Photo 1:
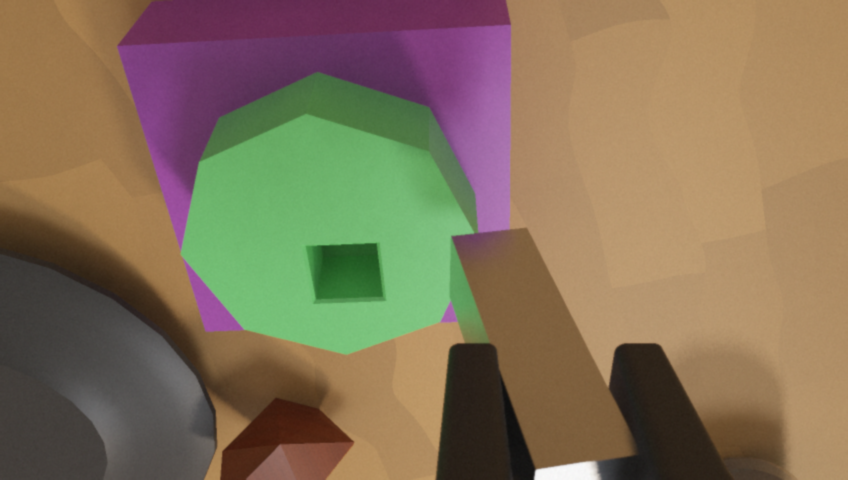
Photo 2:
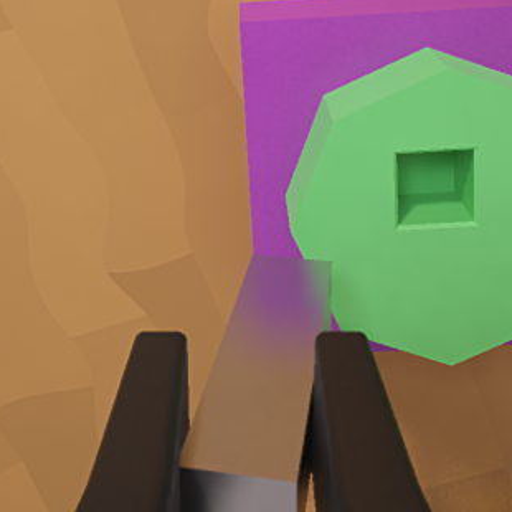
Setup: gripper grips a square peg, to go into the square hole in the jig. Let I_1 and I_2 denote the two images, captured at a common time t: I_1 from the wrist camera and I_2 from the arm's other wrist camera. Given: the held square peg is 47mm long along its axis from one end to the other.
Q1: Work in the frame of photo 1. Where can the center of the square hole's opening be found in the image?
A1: (345, 273)

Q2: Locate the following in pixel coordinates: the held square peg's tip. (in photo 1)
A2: (487, 262)

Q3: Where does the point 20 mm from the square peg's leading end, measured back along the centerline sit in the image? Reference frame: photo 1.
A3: (520, 343)

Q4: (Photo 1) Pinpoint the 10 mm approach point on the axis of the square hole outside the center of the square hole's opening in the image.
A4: (340, 309)

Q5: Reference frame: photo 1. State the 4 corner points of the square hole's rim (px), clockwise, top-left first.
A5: (305, 247), (376, 244), (383, 298), (315, 301)

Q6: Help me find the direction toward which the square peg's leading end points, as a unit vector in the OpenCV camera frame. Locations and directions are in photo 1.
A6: [-0.18, -0.58, 0.79]

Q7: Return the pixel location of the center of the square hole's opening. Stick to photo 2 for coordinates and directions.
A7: (436, 189)

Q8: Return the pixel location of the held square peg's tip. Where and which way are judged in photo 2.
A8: (291, 294)

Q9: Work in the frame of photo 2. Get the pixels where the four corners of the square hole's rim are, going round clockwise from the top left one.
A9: (397, 155), (474, 150), (475, 222), (398, 227)

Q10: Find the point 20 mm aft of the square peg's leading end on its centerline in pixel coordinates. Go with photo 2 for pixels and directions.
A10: (273, 369)

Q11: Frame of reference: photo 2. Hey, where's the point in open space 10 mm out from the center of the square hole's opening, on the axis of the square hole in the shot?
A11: (451, 213)

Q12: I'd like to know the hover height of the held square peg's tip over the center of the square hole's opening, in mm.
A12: 12

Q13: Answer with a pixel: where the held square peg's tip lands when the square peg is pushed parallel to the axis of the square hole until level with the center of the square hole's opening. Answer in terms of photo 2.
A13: (287, 258)

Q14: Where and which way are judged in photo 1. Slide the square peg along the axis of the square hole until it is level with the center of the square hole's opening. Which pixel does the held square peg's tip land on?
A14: (483, 220)

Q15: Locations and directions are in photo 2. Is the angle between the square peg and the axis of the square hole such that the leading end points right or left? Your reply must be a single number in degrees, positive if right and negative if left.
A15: 11

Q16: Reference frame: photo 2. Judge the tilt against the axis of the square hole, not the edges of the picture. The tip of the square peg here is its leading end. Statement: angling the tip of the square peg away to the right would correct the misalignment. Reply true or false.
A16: false

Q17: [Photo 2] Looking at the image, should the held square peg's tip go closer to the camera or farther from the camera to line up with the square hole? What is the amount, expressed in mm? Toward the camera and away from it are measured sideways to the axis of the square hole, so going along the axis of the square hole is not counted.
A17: 4 mm closer

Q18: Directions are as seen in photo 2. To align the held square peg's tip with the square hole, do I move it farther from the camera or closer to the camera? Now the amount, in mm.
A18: 4 mm closer

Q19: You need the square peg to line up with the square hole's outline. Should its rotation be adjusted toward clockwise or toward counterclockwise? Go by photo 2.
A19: It should be adjusted toward counterclockwise.

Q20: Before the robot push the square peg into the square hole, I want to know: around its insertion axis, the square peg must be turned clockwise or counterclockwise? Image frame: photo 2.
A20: Counterclockwise
